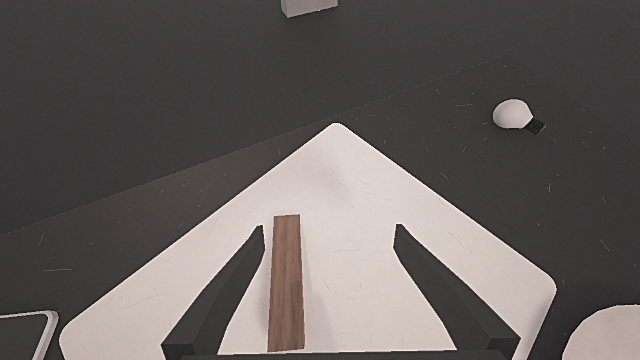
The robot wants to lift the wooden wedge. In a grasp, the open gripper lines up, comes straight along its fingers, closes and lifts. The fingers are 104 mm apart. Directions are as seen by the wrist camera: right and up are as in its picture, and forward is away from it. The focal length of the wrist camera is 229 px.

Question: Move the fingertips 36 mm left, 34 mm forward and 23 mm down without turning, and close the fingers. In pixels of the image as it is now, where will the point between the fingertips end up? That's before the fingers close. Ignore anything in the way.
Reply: (289, 252)

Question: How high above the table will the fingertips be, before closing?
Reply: 12 mm

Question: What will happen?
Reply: It's held firmly, and lifts cleanly.

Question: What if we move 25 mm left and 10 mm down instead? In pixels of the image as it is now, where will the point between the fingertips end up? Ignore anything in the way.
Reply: (298, 249)

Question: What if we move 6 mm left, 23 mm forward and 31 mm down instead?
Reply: (321, 265)
